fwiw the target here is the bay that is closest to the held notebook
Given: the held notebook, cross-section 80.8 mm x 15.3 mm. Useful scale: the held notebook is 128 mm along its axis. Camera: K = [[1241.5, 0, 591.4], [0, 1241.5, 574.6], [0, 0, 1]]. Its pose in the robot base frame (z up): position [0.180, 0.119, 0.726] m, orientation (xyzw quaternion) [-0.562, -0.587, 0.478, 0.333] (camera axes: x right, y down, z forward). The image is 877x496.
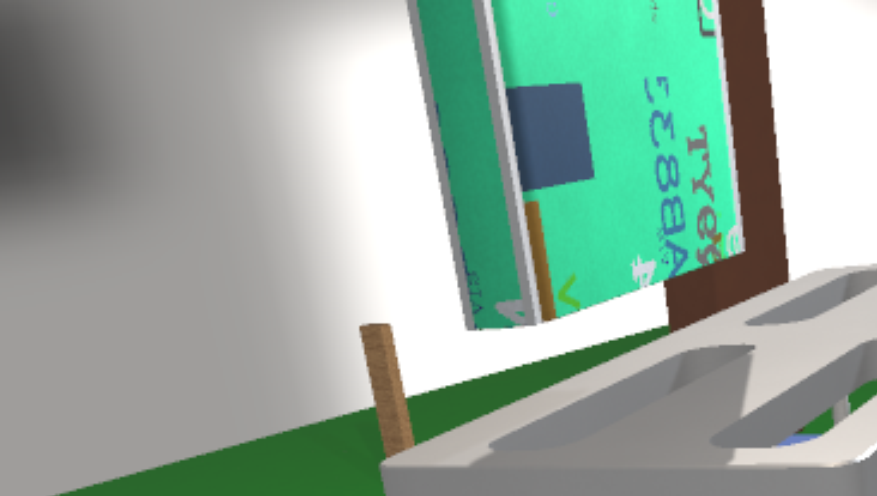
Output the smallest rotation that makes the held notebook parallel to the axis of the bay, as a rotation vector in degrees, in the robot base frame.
[0, 0, 0]
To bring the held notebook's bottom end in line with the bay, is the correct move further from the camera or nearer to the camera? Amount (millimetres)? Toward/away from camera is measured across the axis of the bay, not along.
Unclear from this view: probably between 2.0 mm nearer and 8.0 mm further. I'd look again from closer, or from another side.
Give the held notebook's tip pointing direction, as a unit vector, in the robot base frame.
[0.00, 0.00, -1.00]
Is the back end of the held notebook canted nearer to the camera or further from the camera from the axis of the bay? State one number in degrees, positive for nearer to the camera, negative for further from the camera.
0
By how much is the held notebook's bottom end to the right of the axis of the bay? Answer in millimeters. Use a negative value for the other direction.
-0.2
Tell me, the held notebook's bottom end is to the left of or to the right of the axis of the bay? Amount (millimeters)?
0.2 mm left
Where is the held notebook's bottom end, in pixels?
(621, 286)
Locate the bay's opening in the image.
(637, 390)
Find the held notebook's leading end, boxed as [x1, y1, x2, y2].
[475, 252, 738, 330]
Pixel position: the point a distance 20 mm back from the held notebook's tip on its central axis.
(605, 170)
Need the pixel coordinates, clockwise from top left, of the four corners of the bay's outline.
(470, 451), (691, 347), (767, 342), (562, 450)
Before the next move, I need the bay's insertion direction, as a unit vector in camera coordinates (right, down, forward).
[0.15, 0.94, 0.32]
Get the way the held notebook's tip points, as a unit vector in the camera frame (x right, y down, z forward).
[0.15, 0.94, 0.32]
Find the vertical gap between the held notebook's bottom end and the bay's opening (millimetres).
19.2
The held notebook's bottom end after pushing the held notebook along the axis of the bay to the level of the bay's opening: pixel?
(636, 390)
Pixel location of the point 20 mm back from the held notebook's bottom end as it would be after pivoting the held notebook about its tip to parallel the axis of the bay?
(605, 170)
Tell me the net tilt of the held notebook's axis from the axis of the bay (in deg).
0
